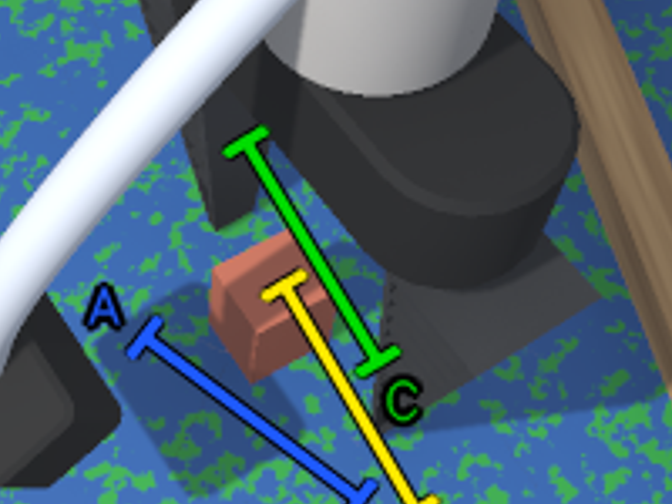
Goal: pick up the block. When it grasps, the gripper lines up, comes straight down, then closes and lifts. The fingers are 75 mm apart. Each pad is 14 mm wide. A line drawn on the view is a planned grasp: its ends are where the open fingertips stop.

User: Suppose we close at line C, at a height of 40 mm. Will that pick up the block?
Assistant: No.
